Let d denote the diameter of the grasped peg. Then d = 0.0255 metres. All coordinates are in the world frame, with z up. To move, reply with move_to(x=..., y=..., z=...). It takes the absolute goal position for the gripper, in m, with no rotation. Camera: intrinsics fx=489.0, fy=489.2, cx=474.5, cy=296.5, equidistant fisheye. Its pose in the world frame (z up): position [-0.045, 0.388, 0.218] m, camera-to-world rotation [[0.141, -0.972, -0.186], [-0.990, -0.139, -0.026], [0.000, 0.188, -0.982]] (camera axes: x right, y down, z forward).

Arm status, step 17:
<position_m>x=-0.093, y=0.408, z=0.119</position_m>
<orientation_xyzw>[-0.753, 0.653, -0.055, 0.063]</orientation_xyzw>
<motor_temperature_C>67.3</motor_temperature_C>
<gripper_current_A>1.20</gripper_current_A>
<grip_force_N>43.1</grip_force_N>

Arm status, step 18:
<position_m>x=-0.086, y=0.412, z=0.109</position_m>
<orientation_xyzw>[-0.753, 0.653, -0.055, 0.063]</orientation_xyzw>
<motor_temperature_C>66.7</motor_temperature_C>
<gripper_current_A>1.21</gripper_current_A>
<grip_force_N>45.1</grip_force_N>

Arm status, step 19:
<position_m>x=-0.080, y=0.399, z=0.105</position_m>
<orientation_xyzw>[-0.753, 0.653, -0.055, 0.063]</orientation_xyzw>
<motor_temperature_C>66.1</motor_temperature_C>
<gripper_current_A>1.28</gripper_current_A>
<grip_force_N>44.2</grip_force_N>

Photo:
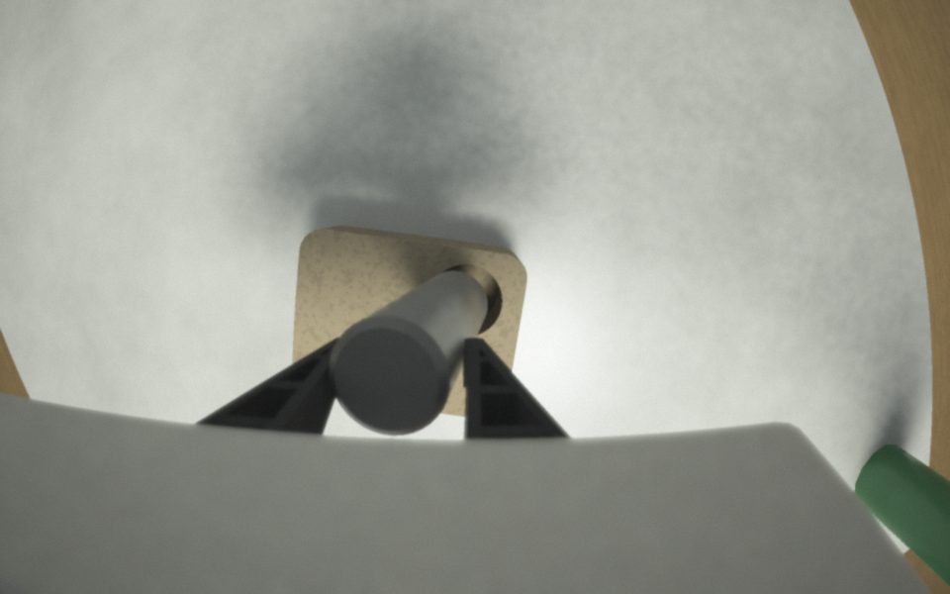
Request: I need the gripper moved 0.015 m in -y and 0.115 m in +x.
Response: move_to(x=0.035, y=0.384, z=0.105)
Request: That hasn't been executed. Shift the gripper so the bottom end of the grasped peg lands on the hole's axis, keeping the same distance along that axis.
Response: move_to(x=-0.079, y=0.395, z=0.105)
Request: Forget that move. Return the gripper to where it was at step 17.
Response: move_to(x=-0.093, y=0.408, z=0.119)
